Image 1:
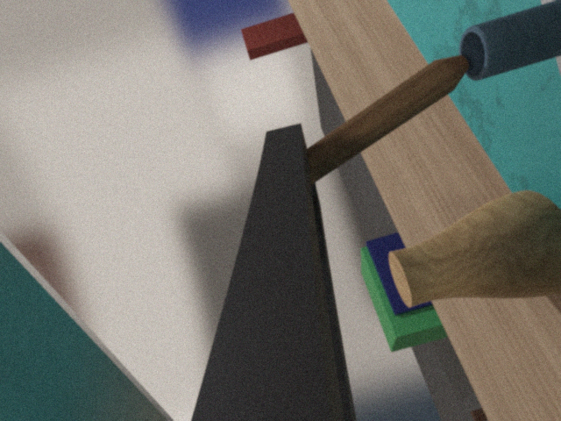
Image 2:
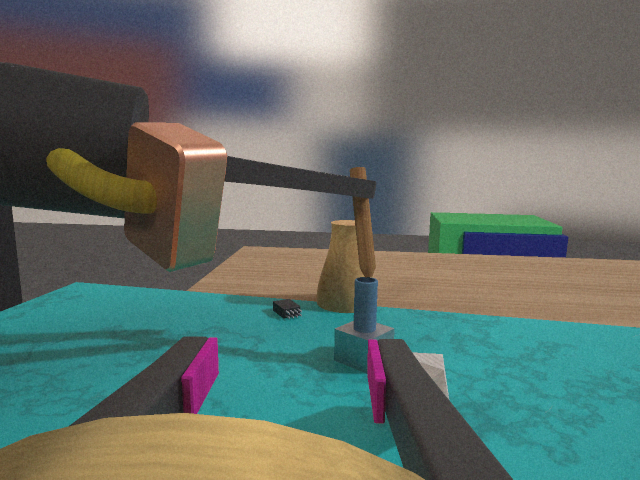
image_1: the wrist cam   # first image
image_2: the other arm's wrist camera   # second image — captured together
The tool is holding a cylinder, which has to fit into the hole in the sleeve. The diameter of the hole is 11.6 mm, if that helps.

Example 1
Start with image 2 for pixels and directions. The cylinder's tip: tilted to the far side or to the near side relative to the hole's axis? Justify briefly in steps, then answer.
If it were straight, the cylinder would be seen about 74° from end-on
It's seen about 93° from end-on
Its tail end leans 93 - 74 = 19° to the far side, so its tip points to the near side
Final answer: Near side
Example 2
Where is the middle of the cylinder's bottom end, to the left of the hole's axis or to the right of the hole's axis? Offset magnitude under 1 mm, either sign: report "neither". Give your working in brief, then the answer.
Tip at [368, 277], hole at [366, 279]
Gap along the axis ≈ 0.9 mm
Pushed straight in, it lands at [368, 278]
Its miss has a component of 2.4 px right
Scale that way ≈ 1.62 px/mm
Offset = 2.4 / 1.62 = 1.5 mm
Final answer: Right
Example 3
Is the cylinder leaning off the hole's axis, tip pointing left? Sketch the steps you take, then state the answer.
Tip at [368, 277]
50 mm back along its center line: [360, 199]
If it were straight, that would be at [371, 197]
The difference has a component of 11.1 px left
At about 1.61 px/mm, that's 11.1 / 1.61 = 6.9 mm
Its tail end leans asin(6.9 / 50) = 8° that way, so its tip points right
Final answer: No
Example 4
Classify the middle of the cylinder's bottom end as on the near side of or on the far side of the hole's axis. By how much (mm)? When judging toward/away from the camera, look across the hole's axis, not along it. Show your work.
Image 2: tip at [368, 277], hole at [366, 279]
Image 1: tip at [463, 62], hole at [472, 54]
Let g be the gap along the axis, d the offset away from image 2's camera, and s the offset to the right in image 2
s ≈ 1.5 mm
In image 2 it looks 1.7 mm out along the axis: 0.96 g + 0.28 d = 1.7
In image 1 it looks 1.3 mm across the axis (down is positive): 0.75 d - 0.66 s = 1.3
Solving: g = 0.9 mm, d = 3.1 mm
Final answer: Far side, 3.1 mm
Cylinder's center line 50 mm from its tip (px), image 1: [316, 162]
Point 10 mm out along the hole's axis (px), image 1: [436, 65]
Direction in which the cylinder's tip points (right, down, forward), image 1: [0.82, -0.54, -0.21]
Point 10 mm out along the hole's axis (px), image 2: [366, 264]
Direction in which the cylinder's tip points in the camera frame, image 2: [0.09, 0.99, -0.14]
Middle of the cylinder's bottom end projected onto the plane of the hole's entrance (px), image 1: [466, 61]
